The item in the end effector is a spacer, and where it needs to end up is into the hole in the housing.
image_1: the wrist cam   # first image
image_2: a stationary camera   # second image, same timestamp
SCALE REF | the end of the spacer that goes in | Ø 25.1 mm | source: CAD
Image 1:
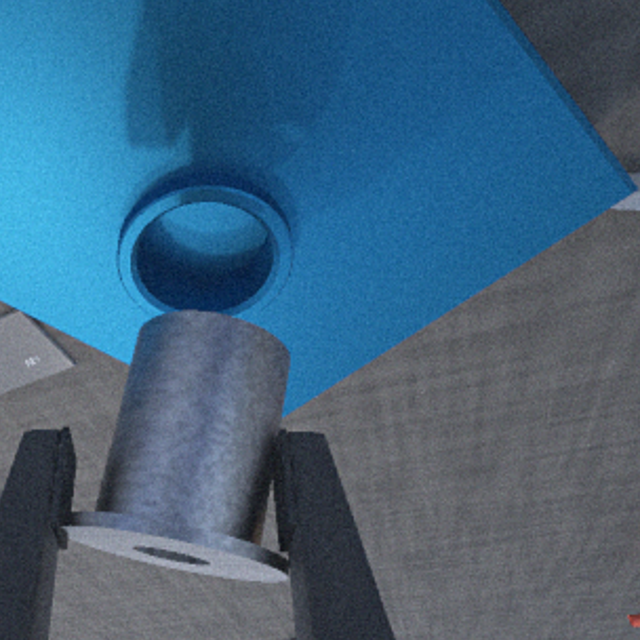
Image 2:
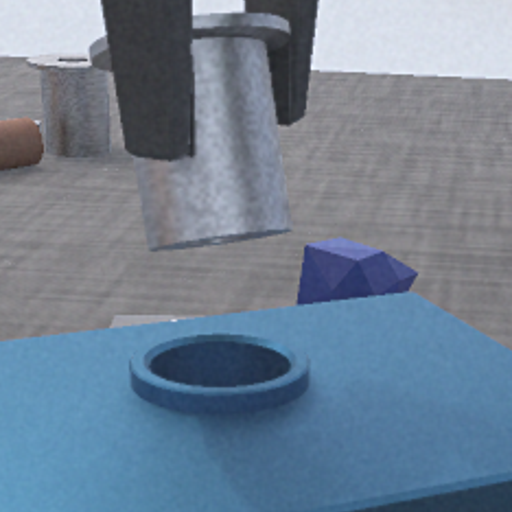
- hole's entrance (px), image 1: (204, 266)
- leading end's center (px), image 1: (213, 352)
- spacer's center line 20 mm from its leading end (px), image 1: (189, 468)
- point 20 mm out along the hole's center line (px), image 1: (207, 346)
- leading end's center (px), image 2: (220, 240)
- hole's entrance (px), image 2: (220, 359)
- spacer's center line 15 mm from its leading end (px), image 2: (206, 151)
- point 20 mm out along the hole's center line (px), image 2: (218, 250)
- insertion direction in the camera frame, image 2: [-0.03, 0.89, 0.45]
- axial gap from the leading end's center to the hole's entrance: 22 mm
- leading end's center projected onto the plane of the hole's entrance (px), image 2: (222, 361)
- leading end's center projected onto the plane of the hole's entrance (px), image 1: (209, 262)
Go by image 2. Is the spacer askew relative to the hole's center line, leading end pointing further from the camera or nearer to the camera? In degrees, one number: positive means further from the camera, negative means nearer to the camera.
-18
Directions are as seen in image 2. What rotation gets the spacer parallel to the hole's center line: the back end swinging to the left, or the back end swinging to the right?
right
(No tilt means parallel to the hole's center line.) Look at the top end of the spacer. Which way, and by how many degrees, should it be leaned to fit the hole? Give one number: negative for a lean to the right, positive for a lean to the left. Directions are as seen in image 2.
-8°
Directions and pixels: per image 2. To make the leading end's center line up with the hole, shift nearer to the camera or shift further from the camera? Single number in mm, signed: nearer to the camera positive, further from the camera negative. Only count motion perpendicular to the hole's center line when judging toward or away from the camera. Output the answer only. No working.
-1
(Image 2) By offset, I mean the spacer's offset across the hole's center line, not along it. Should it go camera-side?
No.
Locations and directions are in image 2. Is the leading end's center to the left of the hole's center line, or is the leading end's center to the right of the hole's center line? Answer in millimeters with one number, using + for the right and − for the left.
0
